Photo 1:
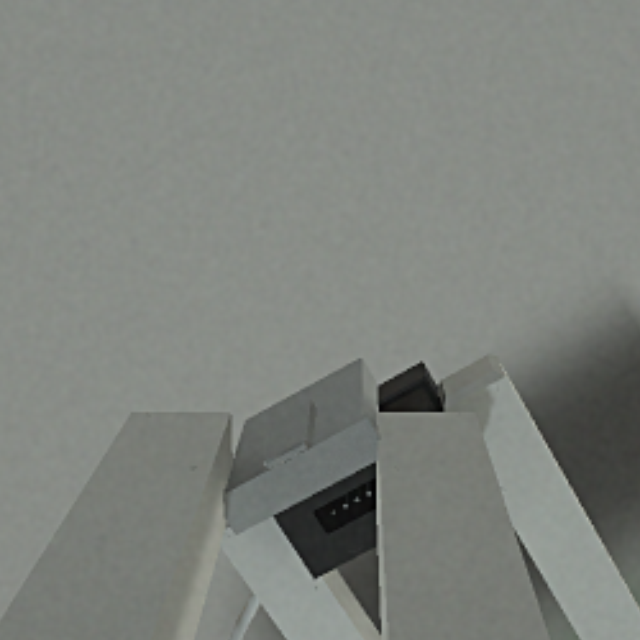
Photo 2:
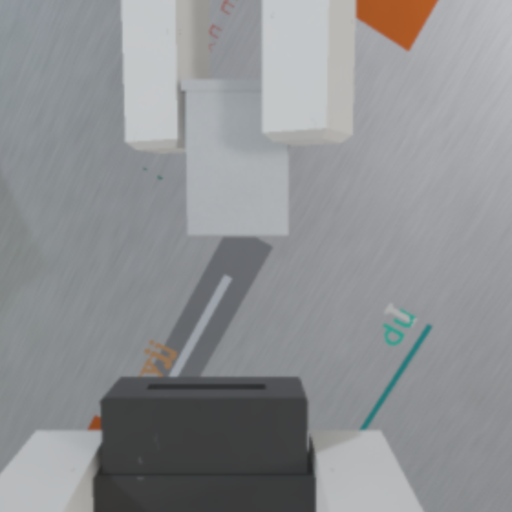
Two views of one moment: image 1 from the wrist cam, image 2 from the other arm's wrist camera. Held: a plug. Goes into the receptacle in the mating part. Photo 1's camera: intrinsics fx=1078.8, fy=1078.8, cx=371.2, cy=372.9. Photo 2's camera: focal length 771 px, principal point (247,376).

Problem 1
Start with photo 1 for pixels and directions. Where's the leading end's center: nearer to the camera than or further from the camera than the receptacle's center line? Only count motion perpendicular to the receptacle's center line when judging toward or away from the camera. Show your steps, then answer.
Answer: Photo 1: leading end at (310,402), receptacle at (369,496)
Photo 2: leading end at (238,236), receptacle at (206,386)
Let g be the gap along the axis, d the offset away from photo 1's camera, and s the offset to the right in photo 1
s ≈ -10.2 mm
In photo 1 it looks -14.3 mm out along the axis: 0.39 g + 0.92 d + 0.06 s = -14.3
In photo 2 it looks 30.8 mm out along the axis: 0.98 g - 0.16 d - 0.12 s = 30.8
Solving: g = 26.0 mm, d = -25.9 mm
So: nearer
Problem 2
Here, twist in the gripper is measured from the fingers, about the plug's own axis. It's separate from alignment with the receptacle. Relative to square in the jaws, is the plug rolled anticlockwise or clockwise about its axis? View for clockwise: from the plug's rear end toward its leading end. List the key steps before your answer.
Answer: Across its leading end, its midline runs from (252,434) to (369,370)
Square in the fingers, that would run from (242,402) to (378,402)
So it's rolled about 30° anticlockwise
So: anticlockwise
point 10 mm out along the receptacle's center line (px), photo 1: (369,519)
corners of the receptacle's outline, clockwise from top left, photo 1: (312,511), (412,457), (426,481), (327,535)
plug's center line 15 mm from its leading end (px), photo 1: (305,436)
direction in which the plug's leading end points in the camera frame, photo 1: [-0.01, -0.28, 0.96]
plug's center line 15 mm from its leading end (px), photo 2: (237,160)
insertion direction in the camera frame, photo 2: [0.00, 0.98, 0.19]
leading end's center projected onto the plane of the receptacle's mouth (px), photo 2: (238,360)
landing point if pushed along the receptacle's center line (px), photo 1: (316,356)
